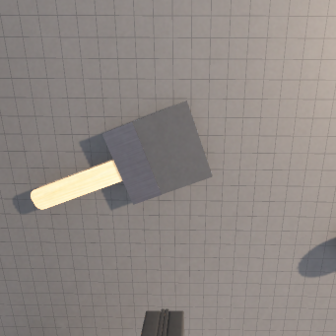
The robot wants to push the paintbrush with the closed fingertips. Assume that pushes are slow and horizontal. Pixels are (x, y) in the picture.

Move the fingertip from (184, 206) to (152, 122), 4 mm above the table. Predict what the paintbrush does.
It slides, and turns counterclockwise by about 40° (seen from above).
